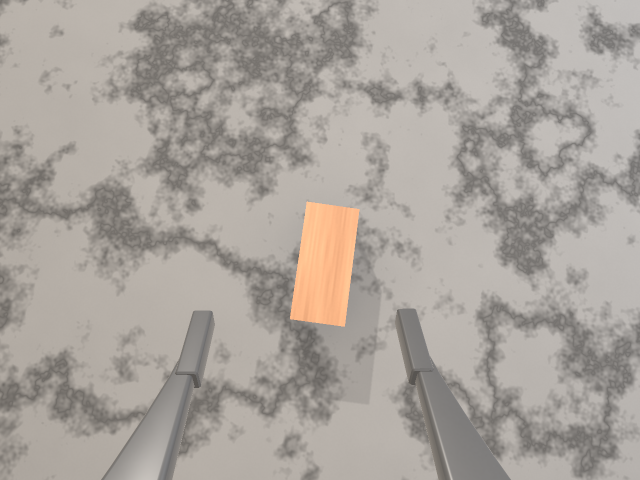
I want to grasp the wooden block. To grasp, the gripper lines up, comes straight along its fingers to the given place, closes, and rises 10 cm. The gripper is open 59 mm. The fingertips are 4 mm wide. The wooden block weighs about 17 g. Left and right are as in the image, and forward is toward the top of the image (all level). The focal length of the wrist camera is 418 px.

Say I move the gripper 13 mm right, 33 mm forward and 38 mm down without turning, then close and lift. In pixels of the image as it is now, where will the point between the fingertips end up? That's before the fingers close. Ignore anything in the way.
(336, 234)

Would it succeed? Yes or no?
Yes
